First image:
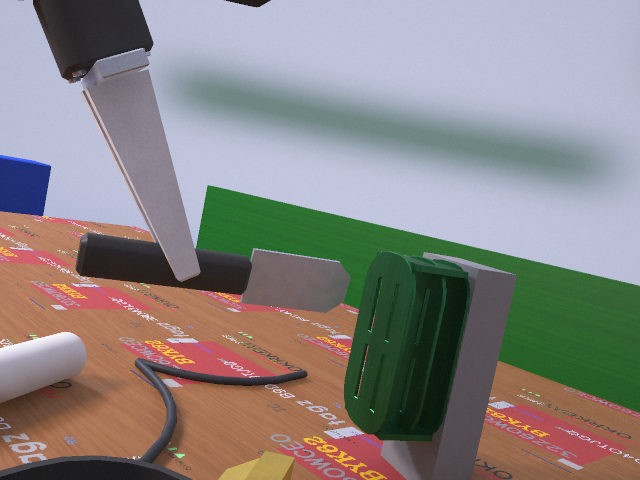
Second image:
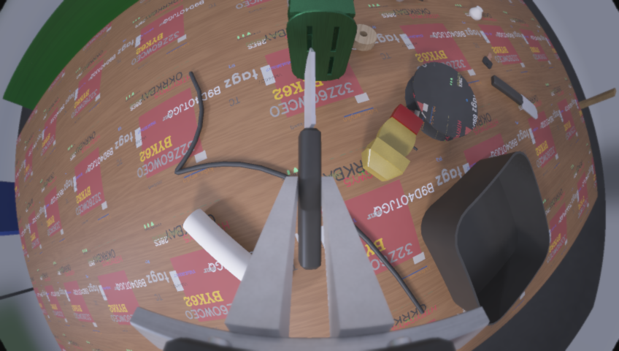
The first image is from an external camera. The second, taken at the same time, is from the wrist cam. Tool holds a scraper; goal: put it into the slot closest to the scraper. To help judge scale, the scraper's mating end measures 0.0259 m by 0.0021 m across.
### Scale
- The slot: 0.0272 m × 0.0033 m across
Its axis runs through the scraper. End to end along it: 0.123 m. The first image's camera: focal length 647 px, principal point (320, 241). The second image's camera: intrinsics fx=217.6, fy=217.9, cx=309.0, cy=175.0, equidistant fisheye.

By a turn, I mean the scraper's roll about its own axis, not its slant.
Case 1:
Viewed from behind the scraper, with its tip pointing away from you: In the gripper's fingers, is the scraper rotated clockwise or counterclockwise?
clockwise
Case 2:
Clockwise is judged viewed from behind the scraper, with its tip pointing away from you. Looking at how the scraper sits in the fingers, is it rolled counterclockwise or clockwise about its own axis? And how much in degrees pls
clockwise, 9°
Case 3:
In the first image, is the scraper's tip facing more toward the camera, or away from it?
away
